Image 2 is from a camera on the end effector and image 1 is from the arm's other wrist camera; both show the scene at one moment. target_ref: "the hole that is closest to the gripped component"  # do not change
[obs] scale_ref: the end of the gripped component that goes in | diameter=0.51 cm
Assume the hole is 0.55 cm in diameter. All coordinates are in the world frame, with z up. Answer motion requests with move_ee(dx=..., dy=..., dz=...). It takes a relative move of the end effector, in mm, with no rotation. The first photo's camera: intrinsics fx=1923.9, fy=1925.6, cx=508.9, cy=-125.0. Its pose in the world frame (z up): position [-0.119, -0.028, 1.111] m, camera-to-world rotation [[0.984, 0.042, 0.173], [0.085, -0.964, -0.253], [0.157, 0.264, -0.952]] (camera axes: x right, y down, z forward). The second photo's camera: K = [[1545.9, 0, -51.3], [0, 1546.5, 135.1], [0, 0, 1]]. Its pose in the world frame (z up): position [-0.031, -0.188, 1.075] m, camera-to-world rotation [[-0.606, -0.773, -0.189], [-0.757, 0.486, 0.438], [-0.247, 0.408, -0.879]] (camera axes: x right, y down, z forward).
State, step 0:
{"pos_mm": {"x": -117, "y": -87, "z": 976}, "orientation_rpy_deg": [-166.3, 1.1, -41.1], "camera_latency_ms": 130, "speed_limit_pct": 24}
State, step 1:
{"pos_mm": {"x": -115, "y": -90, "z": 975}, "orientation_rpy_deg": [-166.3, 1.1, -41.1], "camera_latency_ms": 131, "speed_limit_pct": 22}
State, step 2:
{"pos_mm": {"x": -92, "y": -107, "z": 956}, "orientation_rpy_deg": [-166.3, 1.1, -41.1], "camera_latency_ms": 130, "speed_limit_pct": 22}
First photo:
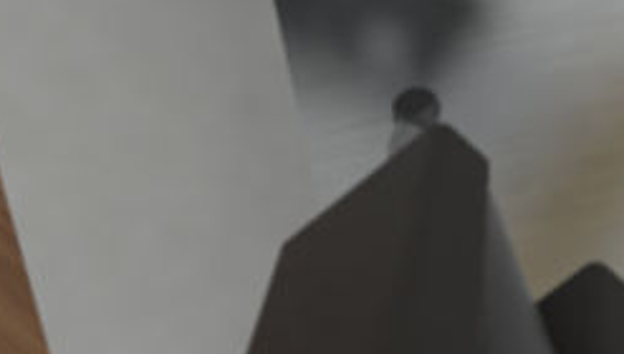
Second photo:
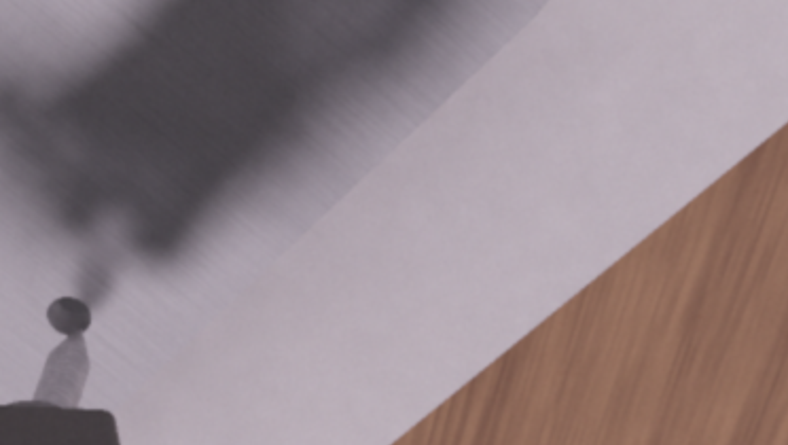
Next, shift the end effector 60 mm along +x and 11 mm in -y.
move_ee(dx=60, dy=-11, dz=0)
